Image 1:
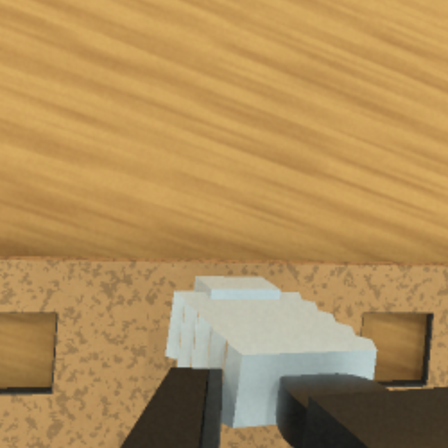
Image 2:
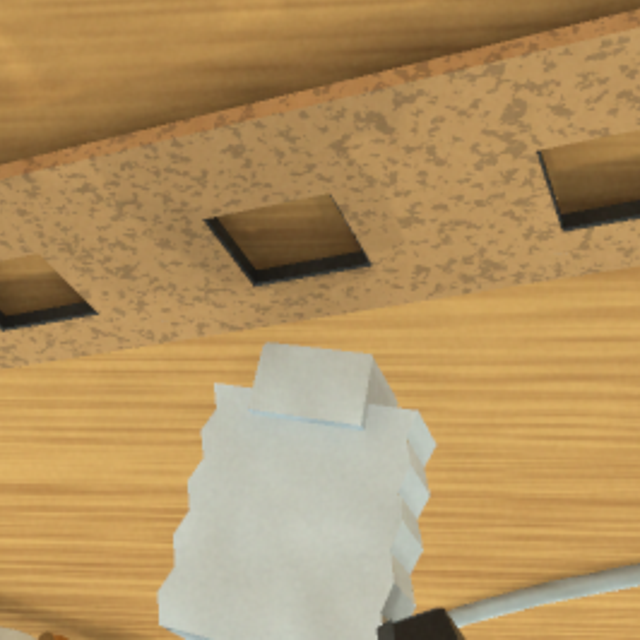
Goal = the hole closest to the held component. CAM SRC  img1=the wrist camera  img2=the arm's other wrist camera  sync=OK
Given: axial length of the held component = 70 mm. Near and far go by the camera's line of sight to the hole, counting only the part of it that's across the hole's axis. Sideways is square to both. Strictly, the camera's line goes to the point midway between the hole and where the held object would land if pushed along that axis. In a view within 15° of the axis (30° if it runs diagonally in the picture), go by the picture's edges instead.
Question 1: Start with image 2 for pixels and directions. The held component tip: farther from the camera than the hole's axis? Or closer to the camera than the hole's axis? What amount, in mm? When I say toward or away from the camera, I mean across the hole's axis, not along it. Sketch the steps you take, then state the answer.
Image 2: leading end at (332, 369), hole at (289, 243)
Image 1: leading end at (222, 311), hole at (213, 351)
Let g be the gap along the axis, d the offset away from image 2's camera, and s the offset to the right in image 2
s ≈ 5.4 mm
In image 2 it looks 15.6 mm out along the axis: 0.84 g + 0.55 d - 0.01 s = 15.6
In image 1 it looks -6.0 mm out along the axis: 0.45 g - 0.65 d - 0.61 s = -6.0
Solving: g = 10.9 mm, d = 11.7 mm
=> Farther, 11.7 mm
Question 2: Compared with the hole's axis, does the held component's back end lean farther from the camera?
Yes
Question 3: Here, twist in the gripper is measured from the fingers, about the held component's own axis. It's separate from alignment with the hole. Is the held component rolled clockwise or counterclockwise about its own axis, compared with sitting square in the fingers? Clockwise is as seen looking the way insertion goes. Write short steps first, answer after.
Across its leading end, its midline runs from (283, 363) to (383, 376)
Square in the fingers, that would run from (285, 366) to (381, 373)
So it's rolled about 7° clockwise
=> Clockwise
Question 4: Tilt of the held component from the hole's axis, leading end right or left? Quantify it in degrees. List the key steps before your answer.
Leading end at (332, 369)
20 mm back along its center line: (299, 537)
If it were straight, that would be at (335, 537)
The difference has a component of 35.5 px left
At about 8.84 px/mm, that's 35.5 / 8.84 = 4.0 mm
Its back end leans asin(4.0 / 20) = 12° that way, so its leading end points right
=> Right, 12°
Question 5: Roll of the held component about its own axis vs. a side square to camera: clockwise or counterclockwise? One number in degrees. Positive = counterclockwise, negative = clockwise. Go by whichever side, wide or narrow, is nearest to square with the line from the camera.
19
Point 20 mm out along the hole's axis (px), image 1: (231, 402)
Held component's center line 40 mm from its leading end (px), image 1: (335, 411)
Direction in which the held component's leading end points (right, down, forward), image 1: [-0.41, -0.02, 0.91]
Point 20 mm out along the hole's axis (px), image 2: (286, 395)
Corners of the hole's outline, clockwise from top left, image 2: (205, 220), (328, 195), (370, 265), (255, 285)
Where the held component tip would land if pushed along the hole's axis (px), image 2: (331, 292)
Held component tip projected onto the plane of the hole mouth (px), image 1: (213, 290)
